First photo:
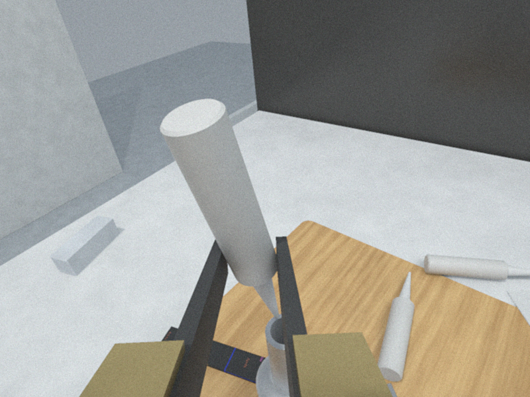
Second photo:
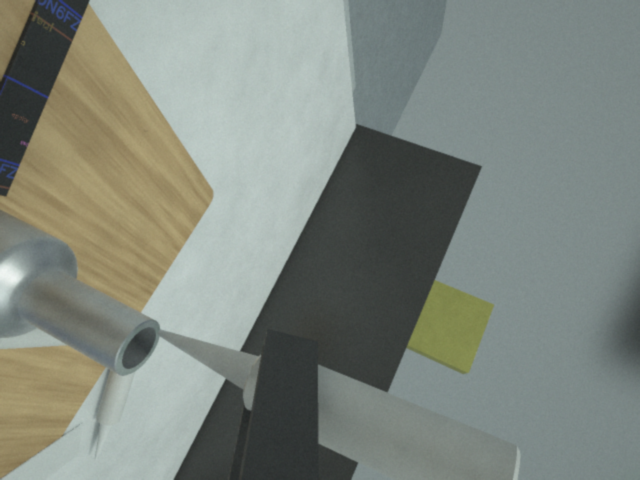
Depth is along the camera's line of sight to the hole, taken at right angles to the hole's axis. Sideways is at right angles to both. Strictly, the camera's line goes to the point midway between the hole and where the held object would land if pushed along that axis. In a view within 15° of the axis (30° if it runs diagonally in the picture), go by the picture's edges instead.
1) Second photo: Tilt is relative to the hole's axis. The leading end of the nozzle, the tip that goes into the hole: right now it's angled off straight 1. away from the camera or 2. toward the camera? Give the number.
1
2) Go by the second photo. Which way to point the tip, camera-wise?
Toward the camera.
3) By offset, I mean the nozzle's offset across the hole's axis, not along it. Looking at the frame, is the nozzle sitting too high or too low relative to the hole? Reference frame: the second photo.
Too high
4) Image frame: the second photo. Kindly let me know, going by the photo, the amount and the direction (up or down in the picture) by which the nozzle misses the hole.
Up, 7 mm
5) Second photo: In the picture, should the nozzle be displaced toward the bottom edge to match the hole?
Yes
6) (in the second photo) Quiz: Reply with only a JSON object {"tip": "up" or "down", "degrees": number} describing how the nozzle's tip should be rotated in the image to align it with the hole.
{"tip": "up", "degrees": 3}
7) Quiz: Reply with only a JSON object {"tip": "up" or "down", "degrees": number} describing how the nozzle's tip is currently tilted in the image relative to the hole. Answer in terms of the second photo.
{"tip": "down", "degrees": 3}
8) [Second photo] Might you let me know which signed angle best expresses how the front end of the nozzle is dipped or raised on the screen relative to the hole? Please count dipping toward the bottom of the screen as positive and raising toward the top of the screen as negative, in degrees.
+3°
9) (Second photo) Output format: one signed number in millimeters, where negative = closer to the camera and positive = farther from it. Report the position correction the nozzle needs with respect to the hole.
-2
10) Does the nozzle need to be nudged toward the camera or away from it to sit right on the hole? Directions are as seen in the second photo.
Toward it
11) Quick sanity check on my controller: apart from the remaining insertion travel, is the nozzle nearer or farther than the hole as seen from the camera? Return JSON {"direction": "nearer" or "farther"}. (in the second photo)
{"direction": "farther"}
